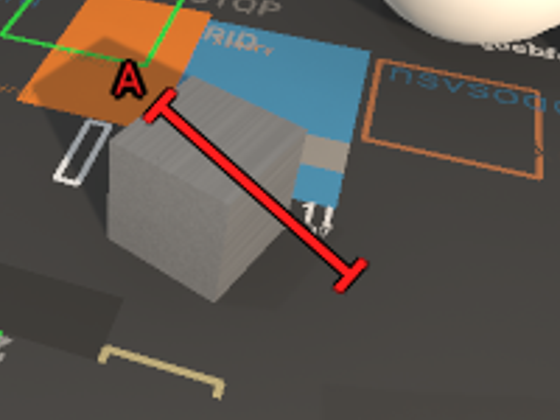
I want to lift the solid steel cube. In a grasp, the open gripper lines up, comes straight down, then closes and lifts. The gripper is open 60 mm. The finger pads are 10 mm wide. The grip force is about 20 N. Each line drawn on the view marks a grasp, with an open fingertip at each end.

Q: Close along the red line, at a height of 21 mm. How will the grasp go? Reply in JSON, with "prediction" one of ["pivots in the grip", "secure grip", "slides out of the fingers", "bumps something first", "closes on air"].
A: {"prediction": "secure grip"}
